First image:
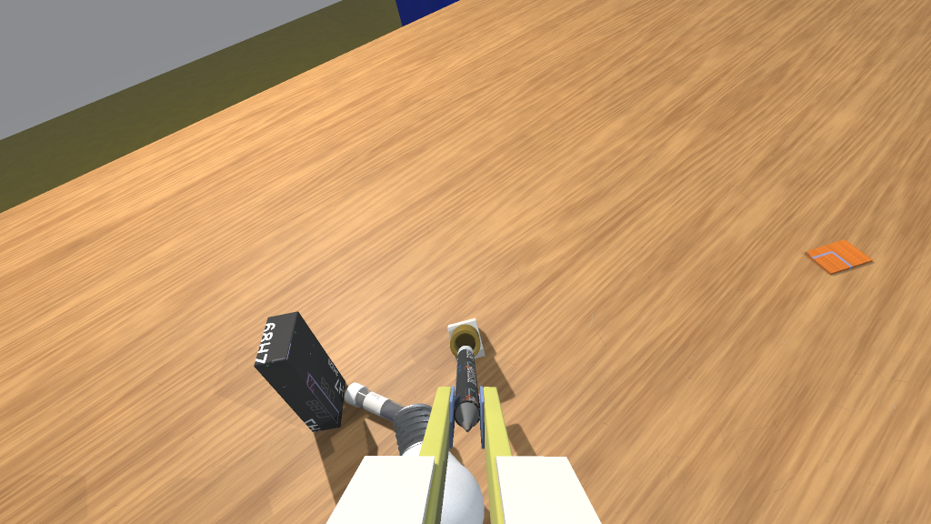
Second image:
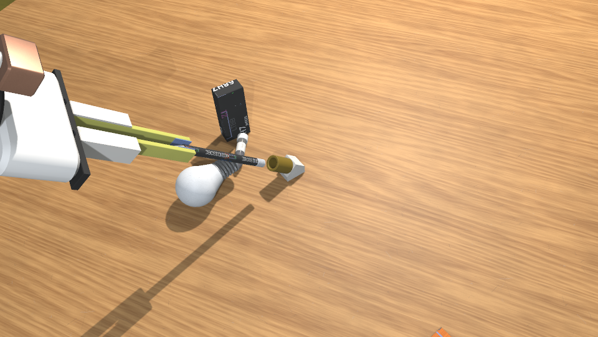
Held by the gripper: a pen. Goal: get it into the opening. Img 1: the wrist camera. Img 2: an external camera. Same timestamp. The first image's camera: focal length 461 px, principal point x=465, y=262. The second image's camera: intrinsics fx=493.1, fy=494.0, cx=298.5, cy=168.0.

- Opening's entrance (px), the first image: x=465, y=344
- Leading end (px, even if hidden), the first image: x=465, y=353
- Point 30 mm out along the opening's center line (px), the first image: x=464, y=352
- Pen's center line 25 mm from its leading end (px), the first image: x=465, y=360
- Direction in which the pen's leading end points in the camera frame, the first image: [0.00, 0.02, 1.00]
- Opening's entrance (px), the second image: x=272, y=163
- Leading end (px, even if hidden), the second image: x=263, y=163
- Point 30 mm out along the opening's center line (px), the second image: x=255, y=159
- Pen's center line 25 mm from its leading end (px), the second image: x=248, y=160
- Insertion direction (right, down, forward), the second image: [0.61, 0.12, 0.78]
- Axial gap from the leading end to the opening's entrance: 15 mm
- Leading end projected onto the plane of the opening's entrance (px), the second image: x=270, y=164
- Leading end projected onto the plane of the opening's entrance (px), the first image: x=465, y=349
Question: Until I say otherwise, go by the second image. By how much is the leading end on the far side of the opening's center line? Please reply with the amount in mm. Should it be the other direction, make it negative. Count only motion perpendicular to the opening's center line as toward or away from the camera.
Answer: 2
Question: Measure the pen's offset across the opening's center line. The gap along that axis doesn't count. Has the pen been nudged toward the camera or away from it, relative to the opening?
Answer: Away from it
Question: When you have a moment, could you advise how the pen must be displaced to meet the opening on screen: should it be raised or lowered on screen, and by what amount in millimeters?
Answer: Raised, 2 mm
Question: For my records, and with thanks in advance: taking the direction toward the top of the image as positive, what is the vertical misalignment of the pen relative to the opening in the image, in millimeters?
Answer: -2 mm
